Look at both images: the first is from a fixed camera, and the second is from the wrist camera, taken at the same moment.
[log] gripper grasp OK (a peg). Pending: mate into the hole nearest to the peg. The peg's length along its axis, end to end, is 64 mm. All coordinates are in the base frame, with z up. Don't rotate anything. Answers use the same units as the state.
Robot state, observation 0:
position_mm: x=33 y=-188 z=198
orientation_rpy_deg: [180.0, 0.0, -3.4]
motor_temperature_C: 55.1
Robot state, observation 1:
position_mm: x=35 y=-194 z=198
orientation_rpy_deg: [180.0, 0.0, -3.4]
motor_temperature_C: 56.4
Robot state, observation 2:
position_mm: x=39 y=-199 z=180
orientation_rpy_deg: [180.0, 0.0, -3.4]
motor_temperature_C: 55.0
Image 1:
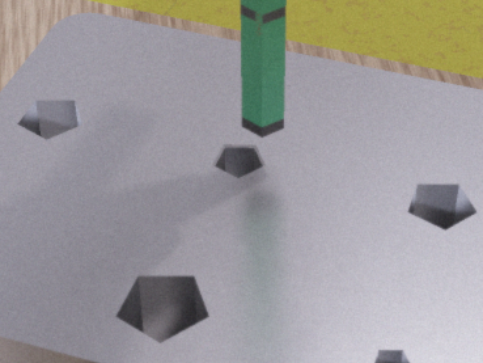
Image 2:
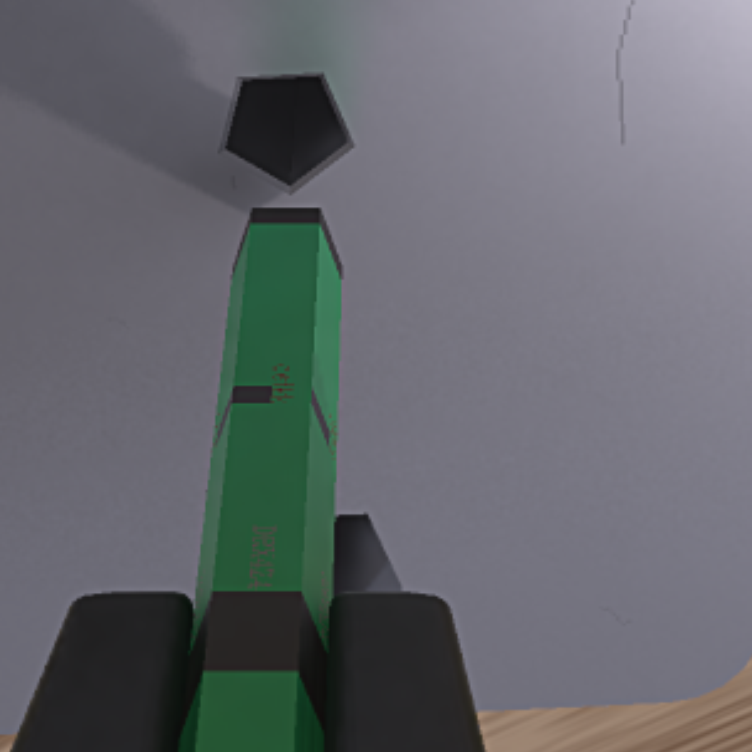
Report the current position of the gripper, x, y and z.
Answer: x=39 y=-199 z=180

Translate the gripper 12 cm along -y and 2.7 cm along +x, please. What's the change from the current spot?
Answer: x=27 y=-120 z=0
